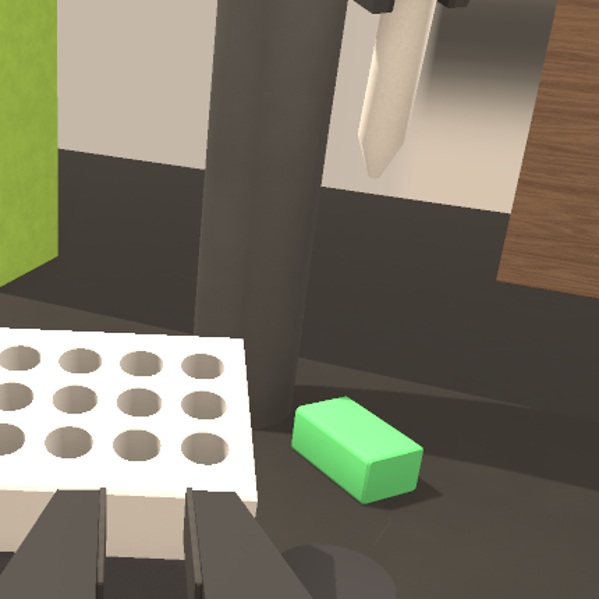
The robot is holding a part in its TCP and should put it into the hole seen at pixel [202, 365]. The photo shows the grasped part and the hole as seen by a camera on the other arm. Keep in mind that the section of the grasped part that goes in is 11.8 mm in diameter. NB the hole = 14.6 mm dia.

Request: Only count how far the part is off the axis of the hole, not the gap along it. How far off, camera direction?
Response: 16.4 mm too close to the camera.
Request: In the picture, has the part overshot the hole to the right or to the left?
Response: It has overshot to the right.
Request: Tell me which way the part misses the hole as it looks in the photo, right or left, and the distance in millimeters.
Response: Right, 40.9 millimeters
